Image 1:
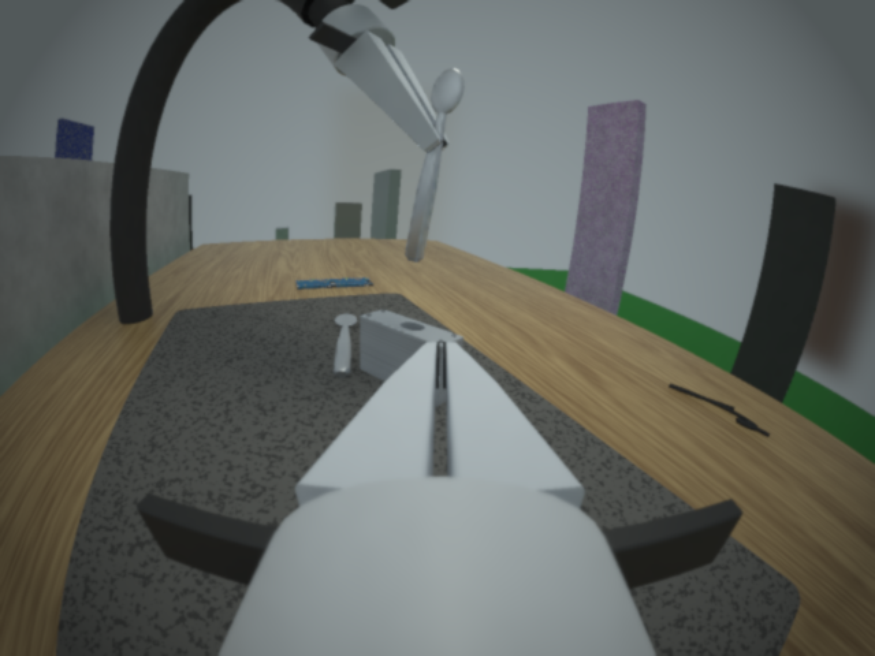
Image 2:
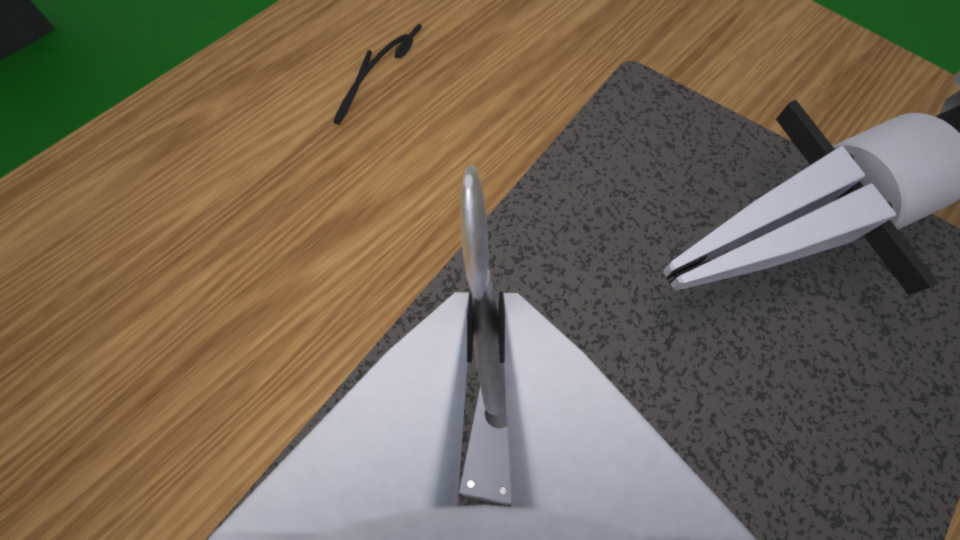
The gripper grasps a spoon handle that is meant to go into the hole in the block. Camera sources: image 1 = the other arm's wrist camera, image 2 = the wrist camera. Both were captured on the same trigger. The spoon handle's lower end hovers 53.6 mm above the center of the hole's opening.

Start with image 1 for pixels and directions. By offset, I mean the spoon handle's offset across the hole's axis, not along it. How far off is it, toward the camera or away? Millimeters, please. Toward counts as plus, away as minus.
-5.7 mm
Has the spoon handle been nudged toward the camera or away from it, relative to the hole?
Away from it
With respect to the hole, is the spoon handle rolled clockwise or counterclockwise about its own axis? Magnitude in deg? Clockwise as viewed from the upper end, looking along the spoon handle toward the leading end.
11° counterclockwise
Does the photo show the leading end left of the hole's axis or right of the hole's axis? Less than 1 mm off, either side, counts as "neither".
left
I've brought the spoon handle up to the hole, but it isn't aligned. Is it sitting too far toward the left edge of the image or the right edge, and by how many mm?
The left edge, 3.1 mm
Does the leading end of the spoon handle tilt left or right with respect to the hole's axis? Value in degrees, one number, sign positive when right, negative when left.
-6
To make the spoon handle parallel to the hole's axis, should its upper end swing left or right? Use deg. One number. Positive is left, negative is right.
6
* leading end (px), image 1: [413, 261]
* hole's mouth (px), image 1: [412, 326]
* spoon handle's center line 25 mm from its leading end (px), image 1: [418, 230]
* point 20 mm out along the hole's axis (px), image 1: [414, 303]
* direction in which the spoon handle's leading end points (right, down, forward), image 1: [-0.19, 0.92, 0.34]
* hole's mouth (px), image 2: [500, 408]
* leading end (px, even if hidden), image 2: [495, 400]
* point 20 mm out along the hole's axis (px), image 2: [501, 402]
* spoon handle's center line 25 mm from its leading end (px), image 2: [493, 384]
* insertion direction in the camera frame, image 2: [0.00, 0.41, 0.91]
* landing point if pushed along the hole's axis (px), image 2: [494, 418]
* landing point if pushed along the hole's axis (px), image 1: [408, 323]
